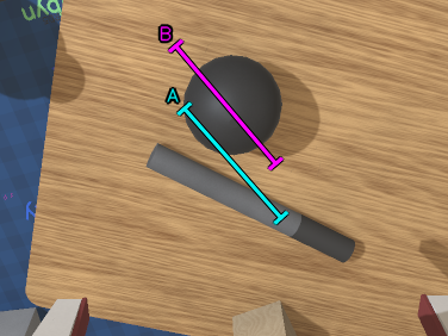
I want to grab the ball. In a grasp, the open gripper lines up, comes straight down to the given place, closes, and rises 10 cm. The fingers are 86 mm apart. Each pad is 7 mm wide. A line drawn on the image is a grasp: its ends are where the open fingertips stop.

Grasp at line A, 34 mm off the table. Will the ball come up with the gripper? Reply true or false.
false
